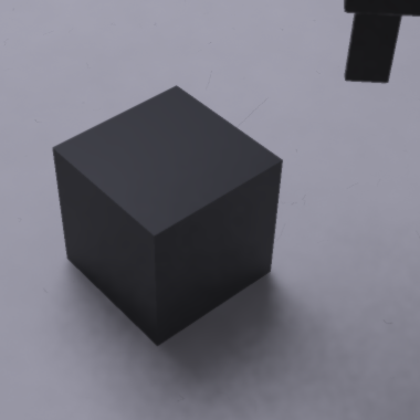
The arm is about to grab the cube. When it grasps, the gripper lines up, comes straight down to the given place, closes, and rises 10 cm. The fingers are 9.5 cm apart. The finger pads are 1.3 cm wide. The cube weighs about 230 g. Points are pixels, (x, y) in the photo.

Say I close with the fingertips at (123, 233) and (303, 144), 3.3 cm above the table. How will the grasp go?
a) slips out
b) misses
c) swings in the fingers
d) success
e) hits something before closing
e
